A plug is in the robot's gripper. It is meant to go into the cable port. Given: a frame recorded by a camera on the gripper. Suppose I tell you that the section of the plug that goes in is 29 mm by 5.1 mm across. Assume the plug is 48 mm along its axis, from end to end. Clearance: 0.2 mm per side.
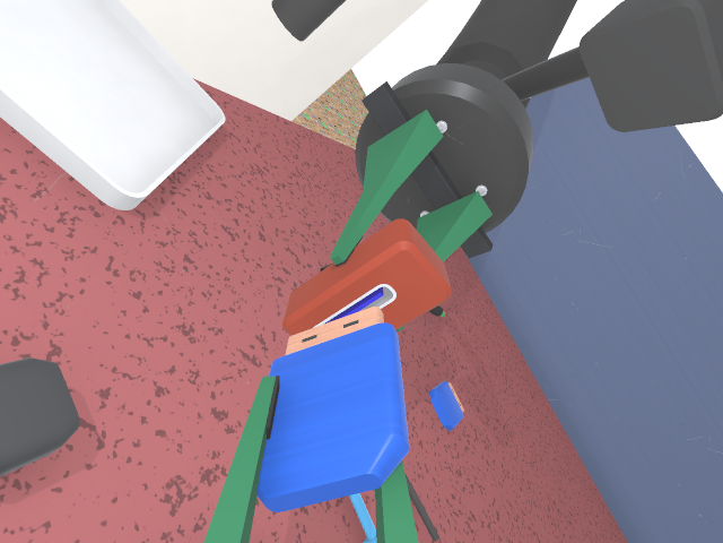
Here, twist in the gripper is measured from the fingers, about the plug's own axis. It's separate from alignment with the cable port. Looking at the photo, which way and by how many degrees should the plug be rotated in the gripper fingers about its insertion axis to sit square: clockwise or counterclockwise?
clockwise, 30°

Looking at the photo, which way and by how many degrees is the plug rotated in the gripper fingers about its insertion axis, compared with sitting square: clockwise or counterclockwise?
counterclockwise, 30°

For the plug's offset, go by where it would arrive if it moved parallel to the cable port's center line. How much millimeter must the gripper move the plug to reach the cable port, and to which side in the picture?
4.9 mm to the right

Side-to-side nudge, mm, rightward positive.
4.9 mm

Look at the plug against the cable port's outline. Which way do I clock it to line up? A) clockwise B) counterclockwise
B

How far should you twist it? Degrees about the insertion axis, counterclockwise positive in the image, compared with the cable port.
+14

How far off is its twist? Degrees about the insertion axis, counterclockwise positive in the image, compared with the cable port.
-14

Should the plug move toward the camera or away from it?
away

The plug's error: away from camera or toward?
Toward the camera.
